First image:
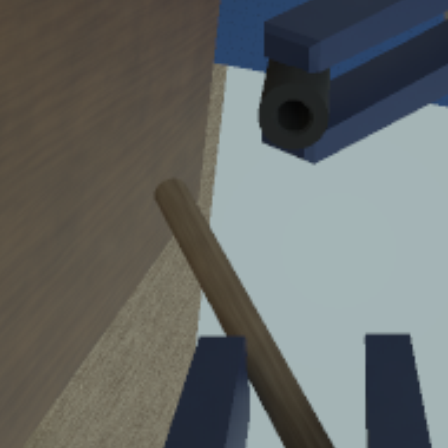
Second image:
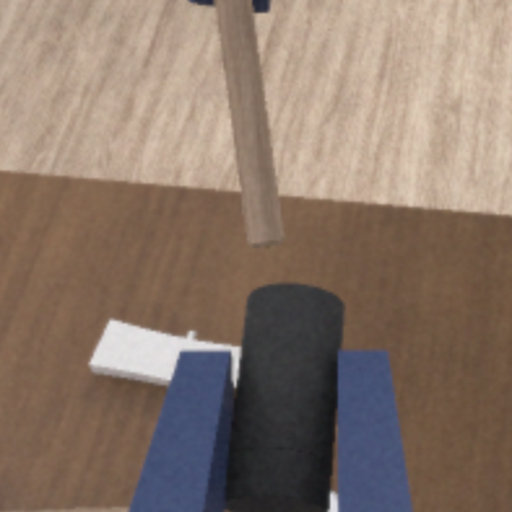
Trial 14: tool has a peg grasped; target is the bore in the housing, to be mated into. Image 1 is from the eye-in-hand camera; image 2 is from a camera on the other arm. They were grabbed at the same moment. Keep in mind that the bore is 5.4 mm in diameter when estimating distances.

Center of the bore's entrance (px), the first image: (293, 117)
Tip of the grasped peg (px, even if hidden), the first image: (169, 189)
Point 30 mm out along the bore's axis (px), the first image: (283, 201)
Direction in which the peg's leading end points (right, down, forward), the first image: [-0.43, -0.63, 0.65]
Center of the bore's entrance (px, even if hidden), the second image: (296, 304)
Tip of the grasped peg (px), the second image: (267, 246)
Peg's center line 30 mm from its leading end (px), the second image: (237, 30)
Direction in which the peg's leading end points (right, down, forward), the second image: [0.14, 0.99, -0.01]
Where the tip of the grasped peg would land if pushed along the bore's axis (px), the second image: (254, 357)
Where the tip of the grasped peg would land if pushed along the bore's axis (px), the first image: (184, 145)
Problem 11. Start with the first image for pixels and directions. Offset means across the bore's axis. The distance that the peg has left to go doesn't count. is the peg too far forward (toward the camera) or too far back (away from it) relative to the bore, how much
too far back, 9 mm
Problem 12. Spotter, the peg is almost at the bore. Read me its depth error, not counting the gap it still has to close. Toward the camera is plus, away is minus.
-9 mm
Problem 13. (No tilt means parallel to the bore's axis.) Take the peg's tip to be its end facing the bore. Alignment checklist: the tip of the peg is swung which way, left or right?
left
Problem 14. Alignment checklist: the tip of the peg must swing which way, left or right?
right
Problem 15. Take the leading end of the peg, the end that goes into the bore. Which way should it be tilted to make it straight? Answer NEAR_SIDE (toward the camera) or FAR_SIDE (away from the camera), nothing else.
FAR_SIDE
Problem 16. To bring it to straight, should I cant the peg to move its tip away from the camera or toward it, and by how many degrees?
Tip away from the camera, 7°
